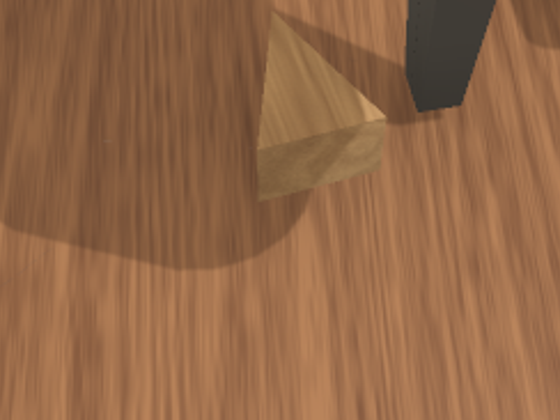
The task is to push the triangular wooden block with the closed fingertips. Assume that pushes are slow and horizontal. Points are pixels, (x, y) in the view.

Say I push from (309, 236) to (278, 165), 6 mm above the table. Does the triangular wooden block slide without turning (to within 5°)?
No
